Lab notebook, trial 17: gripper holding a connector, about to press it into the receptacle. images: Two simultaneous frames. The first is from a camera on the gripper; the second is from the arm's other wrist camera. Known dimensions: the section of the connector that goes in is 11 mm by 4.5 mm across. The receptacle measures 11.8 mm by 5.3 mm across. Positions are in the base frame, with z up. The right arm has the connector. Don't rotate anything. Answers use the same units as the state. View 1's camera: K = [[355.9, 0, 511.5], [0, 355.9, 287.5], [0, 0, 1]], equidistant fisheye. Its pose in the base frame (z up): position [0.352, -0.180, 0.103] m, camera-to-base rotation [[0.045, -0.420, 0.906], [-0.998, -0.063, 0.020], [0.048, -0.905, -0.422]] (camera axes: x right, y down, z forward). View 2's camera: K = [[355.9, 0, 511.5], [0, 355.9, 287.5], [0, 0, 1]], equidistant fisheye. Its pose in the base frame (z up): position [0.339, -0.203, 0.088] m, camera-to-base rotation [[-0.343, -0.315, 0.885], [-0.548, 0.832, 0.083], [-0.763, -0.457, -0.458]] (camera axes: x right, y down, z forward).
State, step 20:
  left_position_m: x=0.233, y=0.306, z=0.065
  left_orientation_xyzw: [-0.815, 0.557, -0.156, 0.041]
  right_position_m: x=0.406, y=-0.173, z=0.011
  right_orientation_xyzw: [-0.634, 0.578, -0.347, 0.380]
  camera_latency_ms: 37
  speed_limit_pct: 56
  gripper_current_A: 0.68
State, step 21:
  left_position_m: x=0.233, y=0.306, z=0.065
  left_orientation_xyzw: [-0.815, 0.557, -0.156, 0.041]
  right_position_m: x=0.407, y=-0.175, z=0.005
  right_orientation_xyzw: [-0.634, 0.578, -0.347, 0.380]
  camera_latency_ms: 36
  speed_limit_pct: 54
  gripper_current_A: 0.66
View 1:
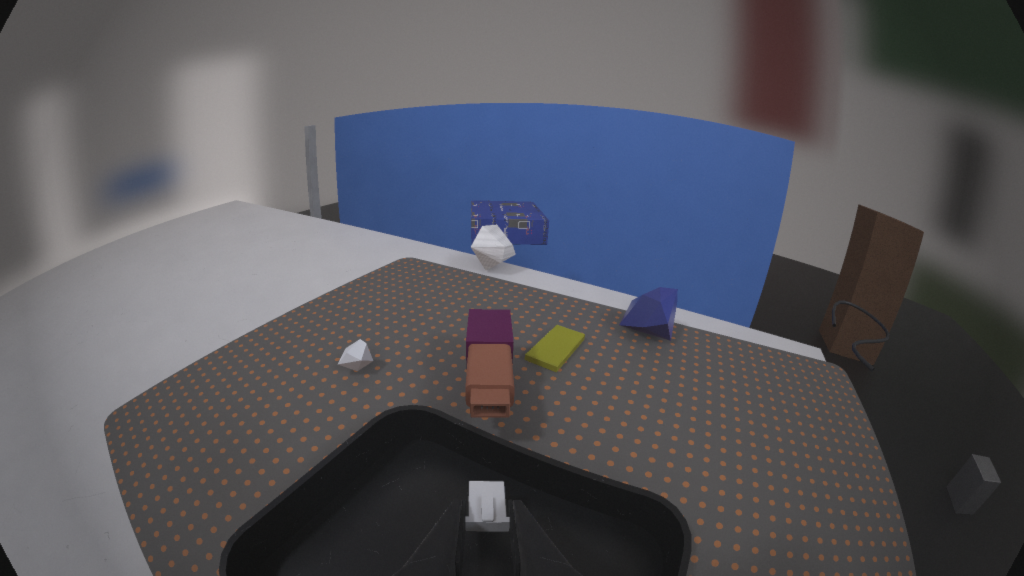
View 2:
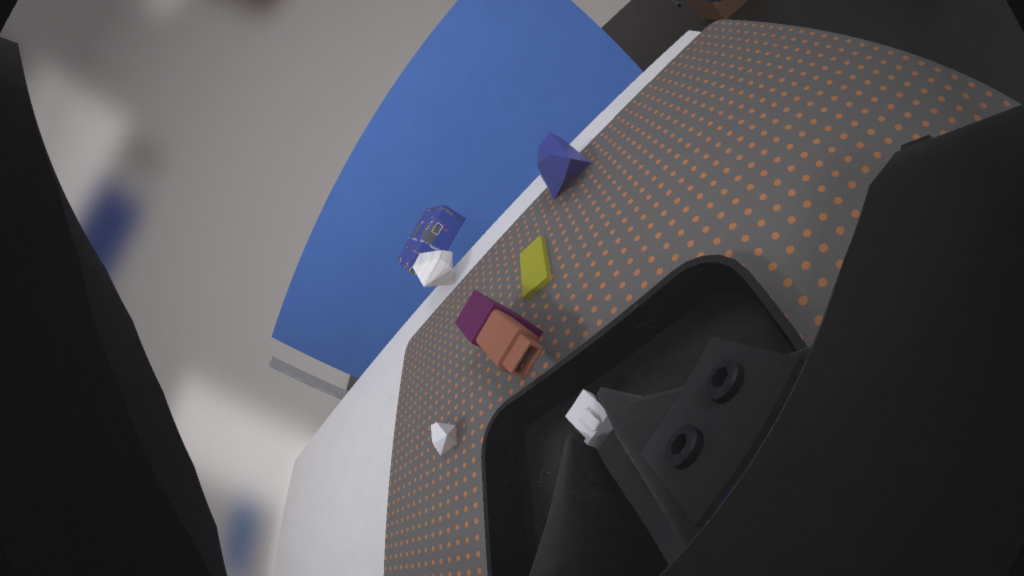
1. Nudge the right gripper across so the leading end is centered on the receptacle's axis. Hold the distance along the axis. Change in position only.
x=0.000, y=-0.001, z=0.008
